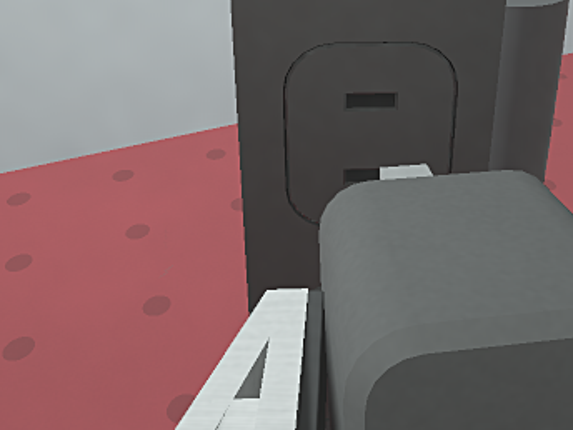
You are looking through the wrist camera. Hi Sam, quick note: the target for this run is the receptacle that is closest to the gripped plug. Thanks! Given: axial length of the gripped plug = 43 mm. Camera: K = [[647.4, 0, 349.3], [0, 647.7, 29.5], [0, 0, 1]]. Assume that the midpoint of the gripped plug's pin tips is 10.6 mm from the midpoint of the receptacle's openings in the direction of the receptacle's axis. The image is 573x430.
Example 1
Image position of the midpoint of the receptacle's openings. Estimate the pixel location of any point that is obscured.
[369, 140]
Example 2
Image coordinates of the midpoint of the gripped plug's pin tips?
[403, 213]
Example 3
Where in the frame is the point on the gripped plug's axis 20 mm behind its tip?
[440, 302]
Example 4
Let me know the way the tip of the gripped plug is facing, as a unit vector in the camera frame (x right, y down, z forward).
[-0.12, -0.19, 0.97]
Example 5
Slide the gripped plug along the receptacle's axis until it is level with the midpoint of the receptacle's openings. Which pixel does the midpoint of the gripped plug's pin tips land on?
[393, 169]
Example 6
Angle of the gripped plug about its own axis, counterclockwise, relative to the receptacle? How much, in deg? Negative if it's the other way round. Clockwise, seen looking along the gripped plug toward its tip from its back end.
+1
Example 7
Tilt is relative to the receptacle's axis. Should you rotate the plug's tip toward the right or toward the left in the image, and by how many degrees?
Toward the right, 5°
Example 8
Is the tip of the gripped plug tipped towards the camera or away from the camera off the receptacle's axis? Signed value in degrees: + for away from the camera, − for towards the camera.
+10
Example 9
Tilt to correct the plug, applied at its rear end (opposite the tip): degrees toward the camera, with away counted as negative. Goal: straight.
-10°
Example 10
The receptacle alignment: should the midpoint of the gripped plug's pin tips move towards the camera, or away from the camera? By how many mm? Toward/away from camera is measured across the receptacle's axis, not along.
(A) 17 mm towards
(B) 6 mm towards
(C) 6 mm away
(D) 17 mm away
B
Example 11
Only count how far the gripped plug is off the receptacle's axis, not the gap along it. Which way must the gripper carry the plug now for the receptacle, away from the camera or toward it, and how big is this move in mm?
Toward the camera, 6 mm.
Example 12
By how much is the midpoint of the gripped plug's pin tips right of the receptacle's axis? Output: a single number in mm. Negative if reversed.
+3
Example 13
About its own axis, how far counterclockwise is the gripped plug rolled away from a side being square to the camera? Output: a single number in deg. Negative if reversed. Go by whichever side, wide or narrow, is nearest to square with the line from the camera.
-20
